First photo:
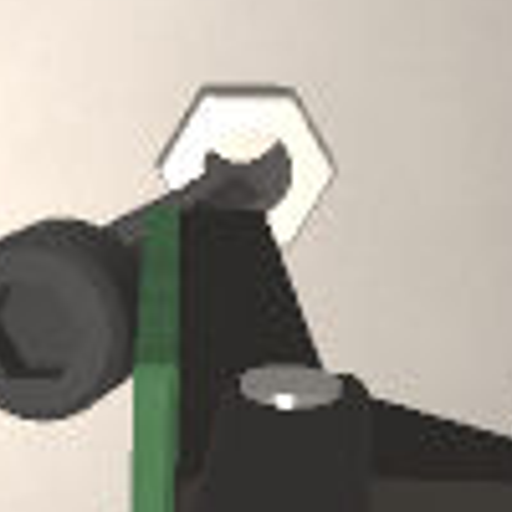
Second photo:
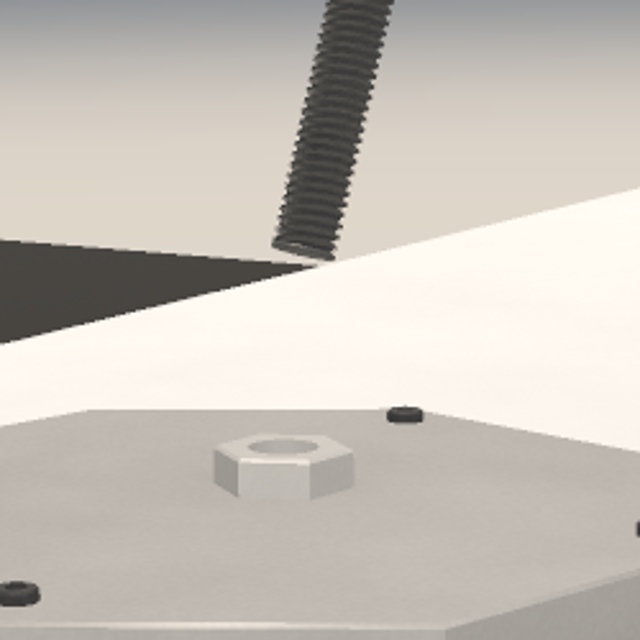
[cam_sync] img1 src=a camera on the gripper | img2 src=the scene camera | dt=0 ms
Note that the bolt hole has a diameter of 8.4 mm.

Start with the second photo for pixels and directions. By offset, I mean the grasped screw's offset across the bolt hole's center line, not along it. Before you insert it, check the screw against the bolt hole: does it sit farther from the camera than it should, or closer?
Farther
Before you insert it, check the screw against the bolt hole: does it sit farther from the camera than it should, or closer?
Farther
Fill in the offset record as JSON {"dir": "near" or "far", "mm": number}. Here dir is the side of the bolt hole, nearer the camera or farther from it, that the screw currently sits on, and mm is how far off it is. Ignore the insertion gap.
{"dir": "far", "mm": 1.3}
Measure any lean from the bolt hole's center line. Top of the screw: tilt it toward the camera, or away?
Toward
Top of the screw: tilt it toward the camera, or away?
Toward
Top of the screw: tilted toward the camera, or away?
Away
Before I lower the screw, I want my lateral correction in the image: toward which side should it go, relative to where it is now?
The left.
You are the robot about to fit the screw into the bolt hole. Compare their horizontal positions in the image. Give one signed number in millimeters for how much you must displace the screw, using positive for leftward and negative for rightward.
+2.4 mm
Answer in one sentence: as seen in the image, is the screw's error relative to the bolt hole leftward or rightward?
Its error is rightward.
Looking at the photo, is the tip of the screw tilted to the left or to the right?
To the left.
